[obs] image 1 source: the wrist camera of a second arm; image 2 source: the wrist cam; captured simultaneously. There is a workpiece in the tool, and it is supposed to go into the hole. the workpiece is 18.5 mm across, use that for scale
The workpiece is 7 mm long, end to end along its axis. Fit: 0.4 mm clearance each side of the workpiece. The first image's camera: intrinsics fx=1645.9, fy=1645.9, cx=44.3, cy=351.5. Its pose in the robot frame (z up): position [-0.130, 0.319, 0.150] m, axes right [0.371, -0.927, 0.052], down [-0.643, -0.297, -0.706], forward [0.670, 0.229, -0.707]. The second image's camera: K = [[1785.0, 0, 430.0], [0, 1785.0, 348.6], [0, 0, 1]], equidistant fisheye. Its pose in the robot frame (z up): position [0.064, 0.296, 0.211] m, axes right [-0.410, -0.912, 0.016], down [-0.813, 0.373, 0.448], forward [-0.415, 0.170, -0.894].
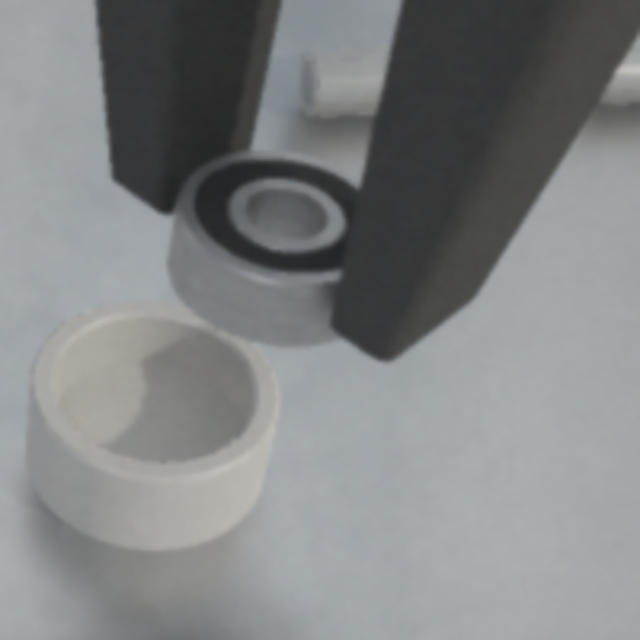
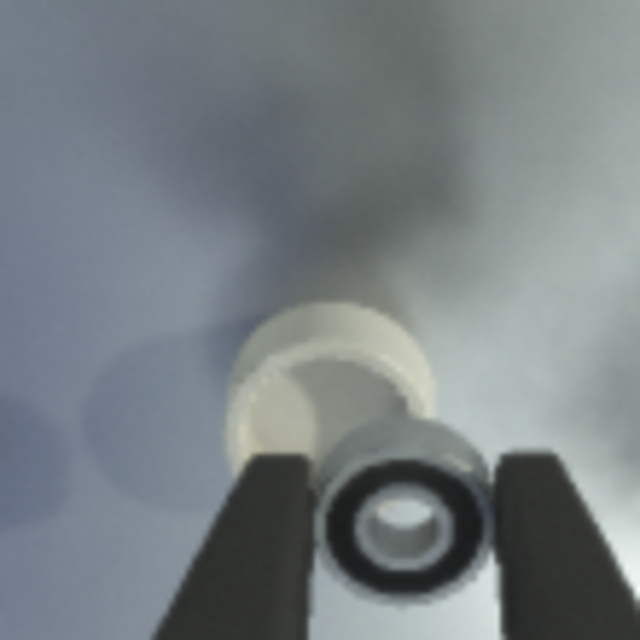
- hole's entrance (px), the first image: x=155, y=384
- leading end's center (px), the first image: x=272, y=274
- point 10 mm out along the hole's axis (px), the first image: x=165, y=308
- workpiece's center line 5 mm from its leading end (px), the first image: x=283, y=229
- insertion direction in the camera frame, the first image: [-0.05, 0.71, 0.71]
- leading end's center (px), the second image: x=404, y=497
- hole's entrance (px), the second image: x=328, y=438
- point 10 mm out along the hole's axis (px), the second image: x=325, y=483
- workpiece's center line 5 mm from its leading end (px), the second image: x=404, y=520
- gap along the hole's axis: 18.2 mm
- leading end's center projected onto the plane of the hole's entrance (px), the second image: x=403, y=412
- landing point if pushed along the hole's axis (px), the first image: x=244, y=416
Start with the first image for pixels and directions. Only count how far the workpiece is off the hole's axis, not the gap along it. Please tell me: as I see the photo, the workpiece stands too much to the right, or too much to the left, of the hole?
Too much to the right
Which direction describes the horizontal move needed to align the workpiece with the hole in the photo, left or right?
Left
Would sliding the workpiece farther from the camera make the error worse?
No
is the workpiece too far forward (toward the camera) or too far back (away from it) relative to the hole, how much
too far forward, 2.3 mm
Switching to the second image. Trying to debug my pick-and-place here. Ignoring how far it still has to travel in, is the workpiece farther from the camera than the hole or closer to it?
Closer
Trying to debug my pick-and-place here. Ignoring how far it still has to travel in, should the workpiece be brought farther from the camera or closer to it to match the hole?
Farther
